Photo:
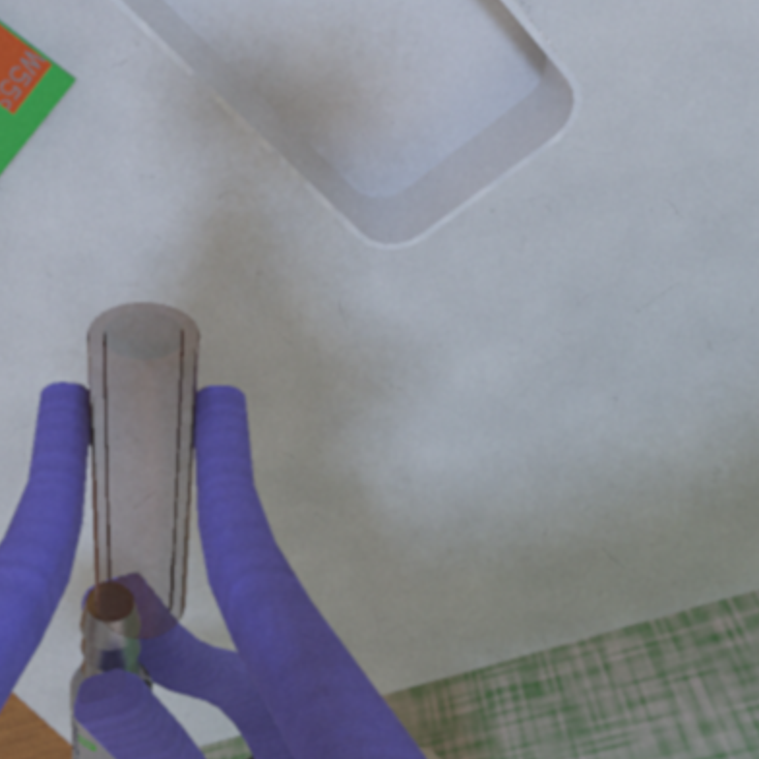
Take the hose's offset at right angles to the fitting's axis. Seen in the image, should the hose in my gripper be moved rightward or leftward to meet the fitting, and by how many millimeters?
Leftward, 4.9 mm
